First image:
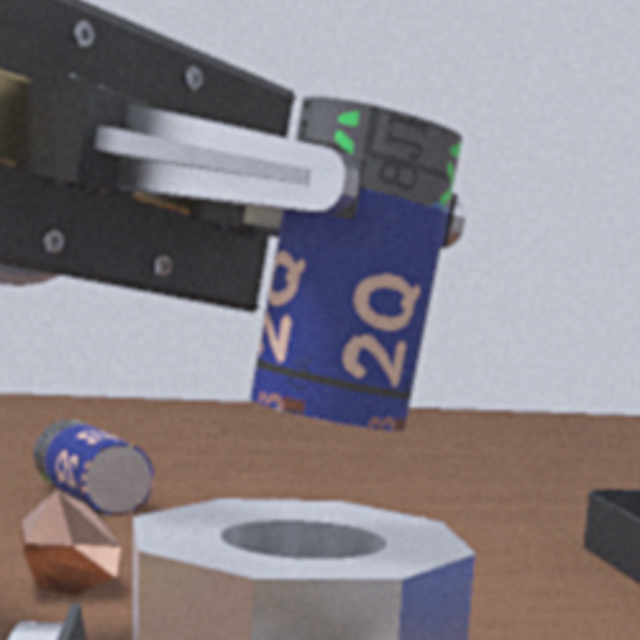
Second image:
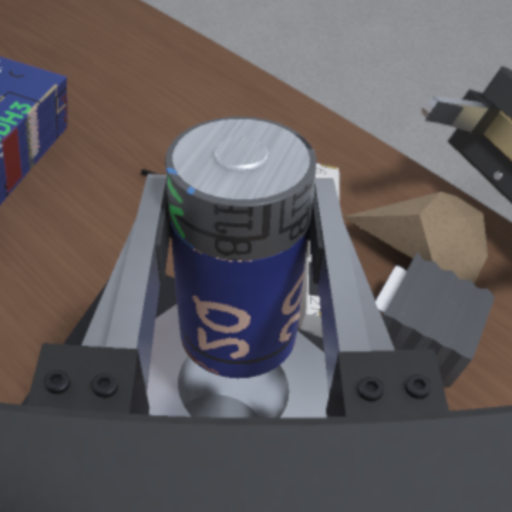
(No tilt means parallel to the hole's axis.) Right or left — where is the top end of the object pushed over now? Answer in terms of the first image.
It is pushed over to the right.
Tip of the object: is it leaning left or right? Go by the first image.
Left.
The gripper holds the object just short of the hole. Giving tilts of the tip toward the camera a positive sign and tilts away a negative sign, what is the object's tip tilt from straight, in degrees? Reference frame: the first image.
+4.0°
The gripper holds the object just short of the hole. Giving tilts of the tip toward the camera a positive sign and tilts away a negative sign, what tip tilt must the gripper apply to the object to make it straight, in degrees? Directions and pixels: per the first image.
-4.0°
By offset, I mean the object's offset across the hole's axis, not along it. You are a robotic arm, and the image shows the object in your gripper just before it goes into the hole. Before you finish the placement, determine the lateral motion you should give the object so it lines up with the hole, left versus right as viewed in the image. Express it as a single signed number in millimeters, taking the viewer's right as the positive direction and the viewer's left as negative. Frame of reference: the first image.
-4 mm
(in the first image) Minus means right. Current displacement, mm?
-4 mm
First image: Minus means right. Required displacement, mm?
4 mm
